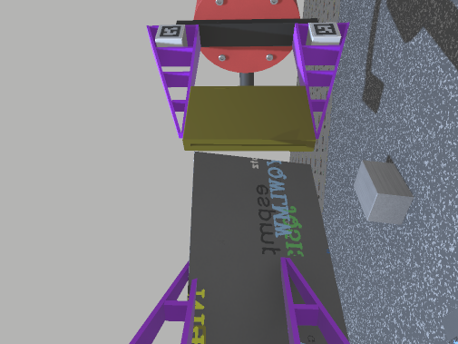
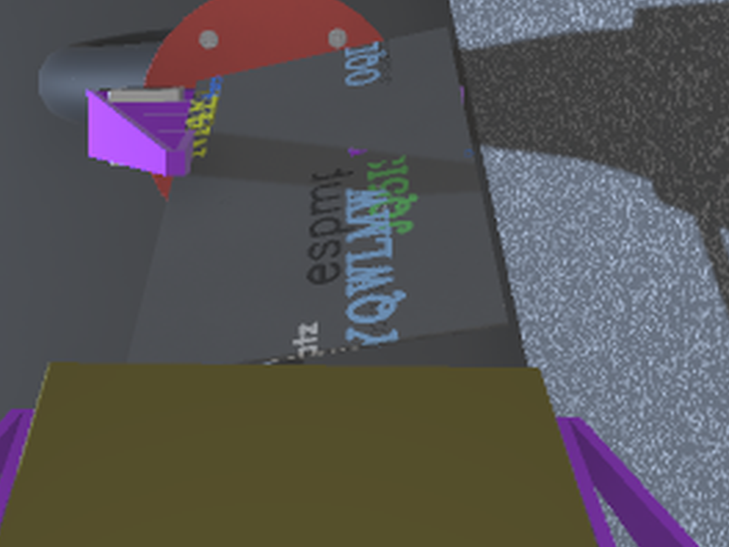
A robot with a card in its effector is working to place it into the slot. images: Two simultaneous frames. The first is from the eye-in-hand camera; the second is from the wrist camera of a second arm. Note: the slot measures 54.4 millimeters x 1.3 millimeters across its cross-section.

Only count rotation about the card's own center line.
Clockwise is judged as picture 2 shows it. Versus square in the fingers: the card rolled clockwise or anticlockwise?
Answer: anticlockwise
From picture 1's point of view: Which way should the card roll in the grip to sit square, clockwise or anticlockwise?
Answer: anticlockwise
